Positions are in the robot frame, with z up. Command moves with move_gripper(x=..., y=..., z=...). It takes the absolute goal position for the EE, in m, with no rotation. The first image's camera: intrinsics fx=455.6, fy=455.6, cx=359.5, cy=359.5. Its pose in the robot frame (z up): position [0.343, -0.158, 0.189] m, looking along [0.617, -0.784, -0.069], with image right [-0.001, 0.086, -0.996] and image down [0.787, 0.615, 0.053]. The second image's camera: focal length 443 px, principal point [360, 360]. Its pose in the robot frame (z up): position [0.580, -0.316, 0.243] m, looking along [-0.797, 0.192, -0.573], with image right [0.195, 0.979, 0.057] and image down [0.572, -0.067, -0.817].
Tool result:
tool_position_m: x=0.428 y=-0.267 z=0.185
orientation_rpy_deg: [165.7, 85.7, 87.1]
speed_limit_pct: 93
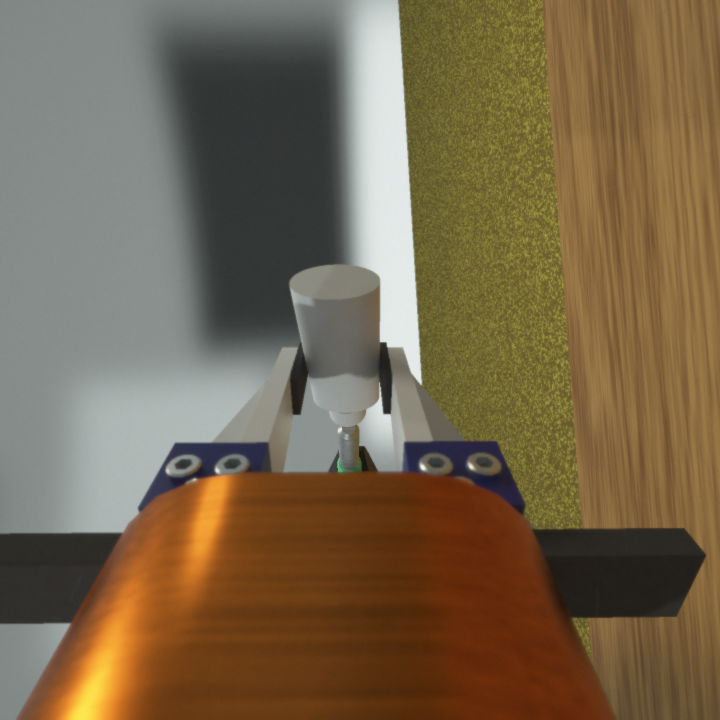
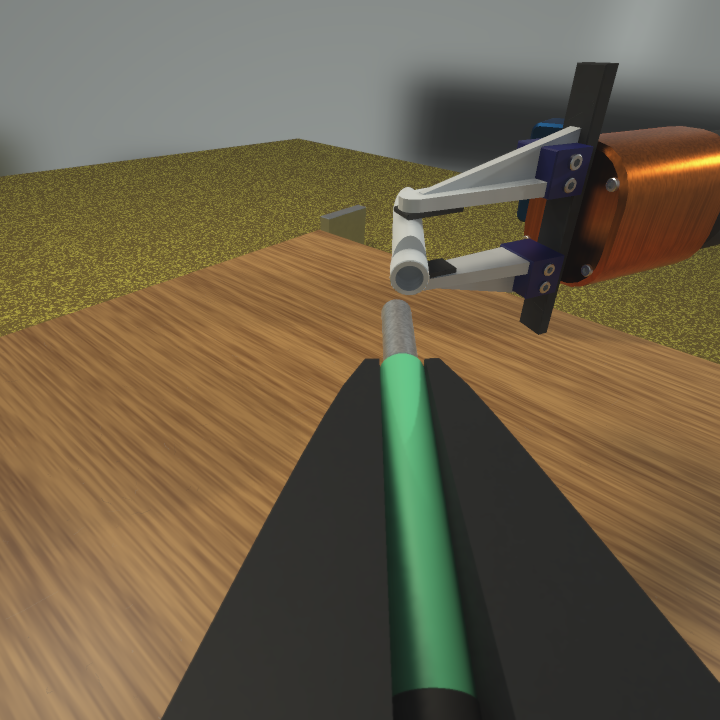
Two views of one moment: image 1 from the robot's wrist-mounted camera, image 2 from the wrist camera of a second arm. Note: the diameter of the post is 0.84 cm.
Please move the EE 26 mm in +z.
move_gripper(x=0.428, y=-0.267, z=0.211)
